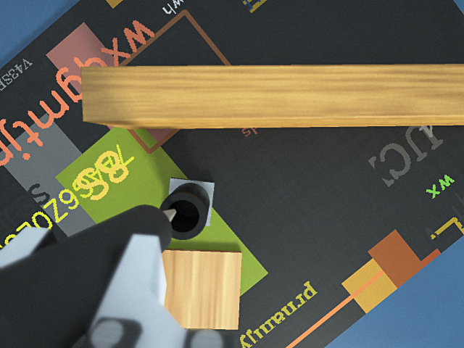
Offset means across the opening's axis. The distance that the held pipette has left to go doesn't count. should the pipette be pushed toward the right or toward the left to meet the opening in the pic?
toward the right
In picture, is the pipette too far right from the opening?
No
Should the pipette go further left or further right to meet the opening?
right
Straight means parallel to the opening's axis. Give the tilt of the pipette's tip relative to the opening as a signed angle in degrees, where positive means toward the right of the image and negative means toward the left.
+7°
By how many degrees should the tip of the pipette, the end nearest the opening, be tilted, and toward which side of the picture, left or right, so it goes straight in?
7° to the left
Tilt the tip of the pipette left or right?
Left
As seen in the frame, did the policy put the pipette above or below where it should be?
Above
